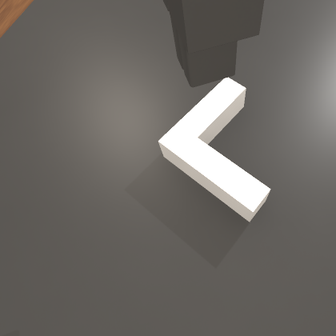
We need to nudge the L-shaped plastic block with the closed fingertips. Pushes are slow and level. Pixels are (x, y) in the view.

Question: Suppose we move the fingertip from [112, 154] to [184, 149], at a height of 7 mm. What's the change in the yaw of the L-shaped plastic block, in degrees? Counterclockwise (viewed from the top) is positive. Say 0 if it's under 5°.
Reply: 0
